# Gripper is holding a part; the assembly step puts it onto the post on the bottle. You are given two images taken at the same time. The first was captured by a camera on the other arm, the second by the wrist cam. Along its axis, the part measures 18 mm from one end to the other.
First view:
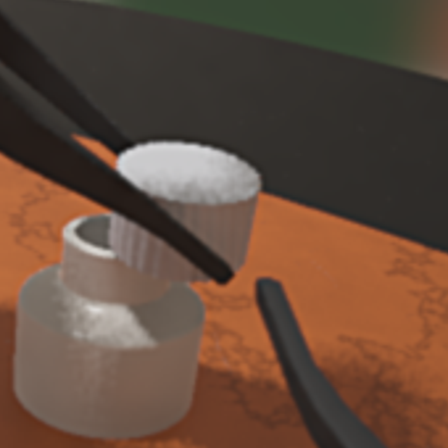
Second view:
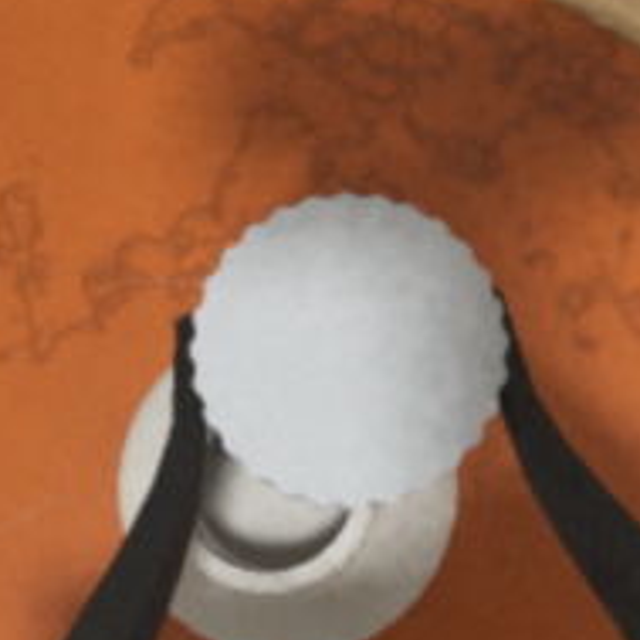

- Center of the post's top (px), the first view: (119,233)
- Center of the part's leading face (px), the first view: (178,246)
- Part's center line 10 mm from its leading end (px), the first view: (184,206)
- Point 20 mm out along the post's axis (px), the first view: (127,152)
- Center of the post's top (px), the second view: (265,482)
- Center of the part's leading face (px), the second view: (344,373)
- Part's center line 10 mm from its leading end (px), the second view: (347,359)
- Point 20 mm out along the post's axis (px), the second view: (236,474)
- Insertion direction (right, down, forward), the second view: [0.12, 0.24, 0.96]
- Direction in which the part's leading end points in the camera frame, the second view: [0.02, 0.25, 0.97]
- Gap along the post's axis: 1.6 mm
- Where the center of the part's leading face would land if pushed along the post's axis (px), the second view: (345,375)
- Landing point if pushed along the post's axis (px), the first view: (177,252)
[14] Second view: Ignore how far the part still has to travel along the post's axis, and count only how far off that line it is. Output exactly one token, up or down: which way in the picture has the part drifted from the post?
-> up
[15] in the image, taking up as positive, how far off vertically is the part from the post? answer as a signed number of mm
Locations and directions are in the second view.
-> +12.3 mm
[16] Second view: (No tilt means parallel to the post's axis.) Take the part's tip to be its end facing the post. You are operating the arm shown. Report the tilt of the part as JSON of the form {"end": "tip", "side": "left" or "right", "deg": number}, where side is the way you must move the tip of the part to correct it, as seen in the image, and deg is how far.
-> {"end": "tip", "side": "right", "deg": 5}
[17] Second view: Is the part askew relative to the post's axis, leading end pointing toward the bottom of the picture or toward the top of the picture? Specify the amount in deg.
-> 0°
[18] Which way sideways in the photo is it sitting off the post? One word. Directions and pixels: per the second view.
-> right
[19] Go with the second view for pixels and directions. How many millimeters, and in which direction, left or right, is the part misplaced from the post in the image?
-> 9.4 mm, right
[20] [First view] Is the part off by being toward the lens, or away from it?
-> Toward the lens, 7.2 mm.
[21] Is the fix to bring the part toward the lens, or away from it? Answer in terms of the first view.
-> Away from the lens, 7.2 mm.
